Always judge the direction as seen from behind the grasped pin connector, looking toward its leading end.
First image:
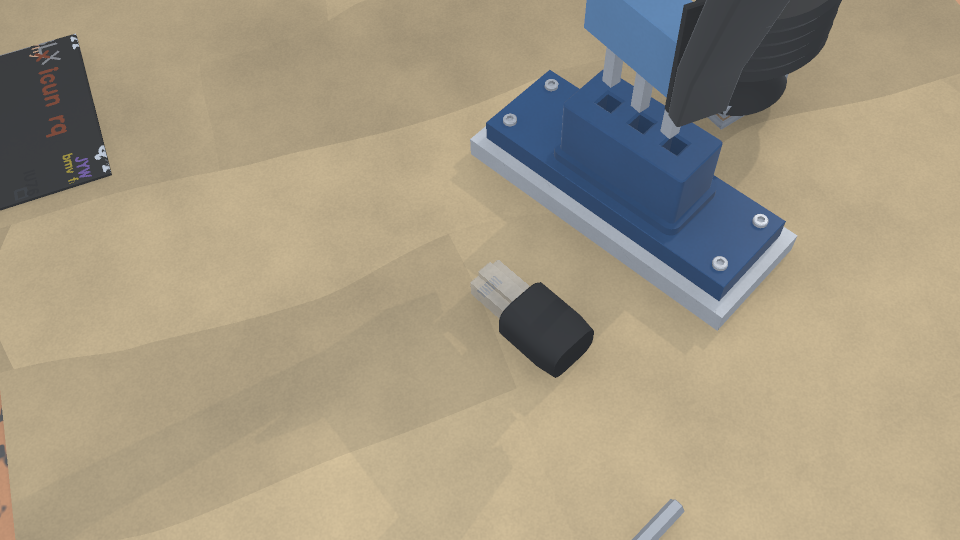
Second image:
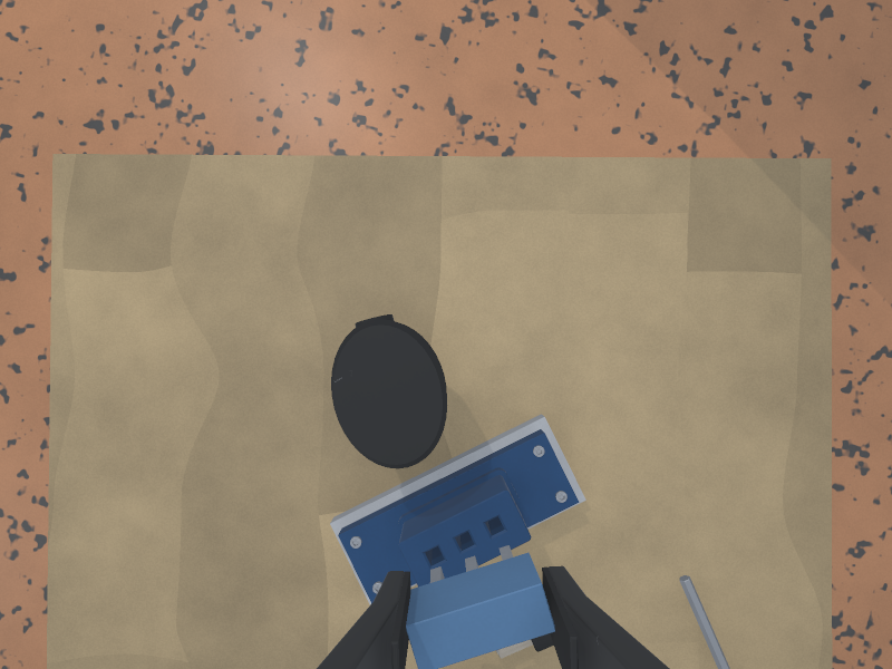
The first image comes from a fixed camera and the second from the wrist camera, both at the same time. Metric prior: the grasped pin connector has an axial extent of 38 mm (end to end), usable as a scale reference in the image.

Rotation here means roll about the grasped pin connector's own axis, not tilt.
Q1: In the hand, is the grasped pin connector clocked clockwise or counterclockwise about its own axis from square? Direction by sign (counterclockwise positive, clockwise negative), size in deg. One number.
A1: 15

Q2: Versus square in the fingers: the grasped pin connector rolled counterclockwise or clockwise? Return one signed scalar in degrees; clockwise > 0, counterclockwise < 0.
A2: -15
